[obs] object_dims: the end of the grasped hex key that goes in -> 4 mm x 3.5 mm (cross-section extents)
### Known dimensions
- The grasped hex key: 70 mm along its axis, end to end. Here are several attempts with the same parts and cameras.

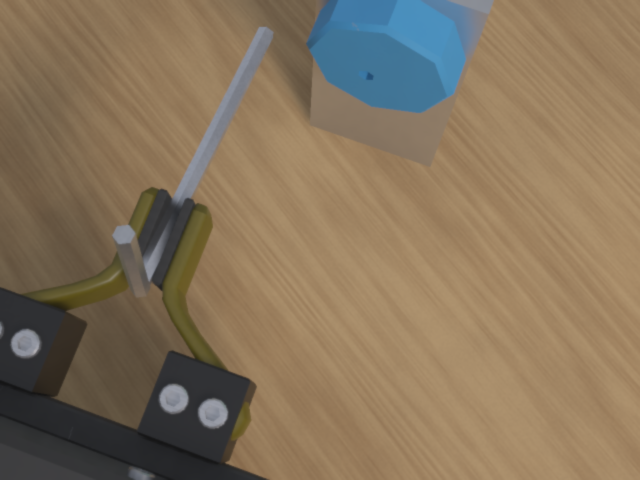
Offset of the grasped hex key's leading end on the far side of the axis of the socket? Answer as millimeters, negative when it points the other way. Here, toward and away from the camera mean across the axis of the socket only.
-6.4

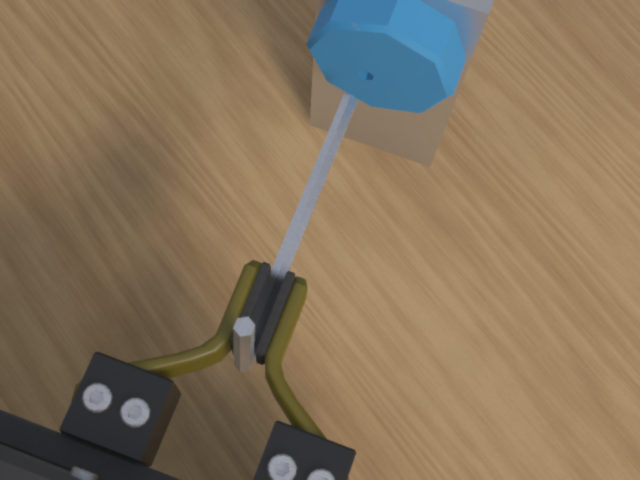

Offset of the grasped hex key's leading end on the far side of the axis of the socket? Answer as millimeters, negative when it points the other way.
-2.6

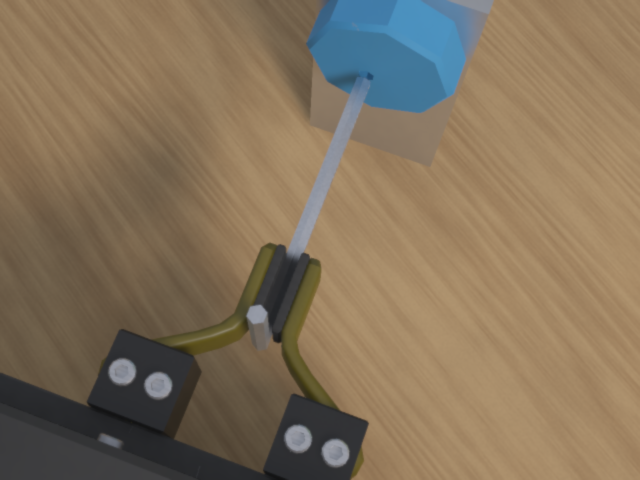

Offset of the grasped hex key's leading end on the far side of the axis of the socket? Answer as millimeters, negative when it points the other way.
0.0
